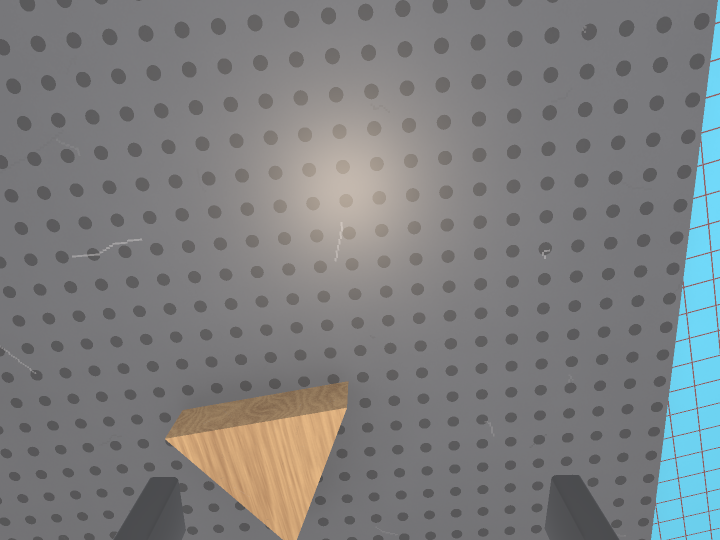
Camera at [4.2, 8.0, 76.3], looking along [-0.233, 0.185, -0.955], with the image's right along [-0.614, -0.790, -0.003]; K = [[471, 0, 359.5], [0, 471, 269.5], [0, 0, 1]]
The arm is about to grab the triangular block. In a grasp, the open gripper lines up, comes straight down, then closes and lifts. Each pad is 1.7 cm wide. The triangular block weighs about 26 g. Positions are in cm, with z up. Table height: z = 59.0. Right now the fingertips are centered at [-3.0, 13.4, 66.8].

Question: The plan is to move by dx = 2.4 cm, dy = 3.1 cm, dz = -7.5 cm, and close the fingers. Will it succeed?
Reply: No.

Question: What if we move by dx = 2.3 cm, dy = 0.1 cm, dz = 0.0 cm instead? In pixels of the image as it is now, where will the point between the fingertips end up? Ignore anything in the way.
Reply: [304, 440]

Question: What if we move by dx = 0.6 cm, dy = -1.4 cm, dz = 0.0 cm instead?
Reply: [395, 453]
